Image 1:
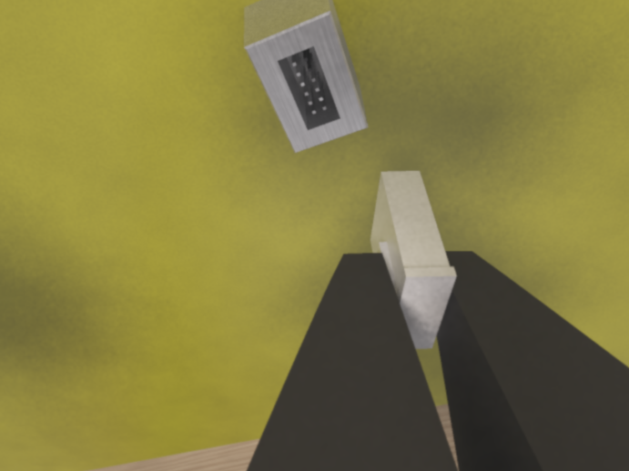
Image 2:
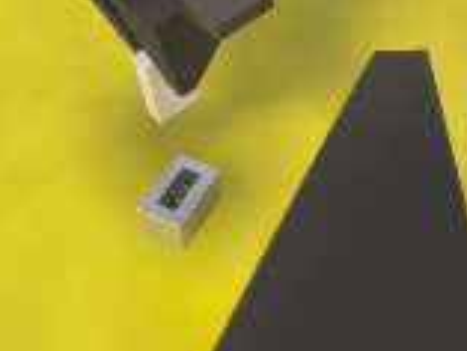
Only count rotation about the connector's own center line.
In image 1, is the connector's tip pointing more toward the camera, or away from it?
away

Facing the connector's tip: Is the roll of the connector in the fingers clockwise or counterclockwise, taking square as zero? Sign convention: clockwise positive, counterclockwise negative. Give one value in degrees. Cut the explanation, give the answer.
0
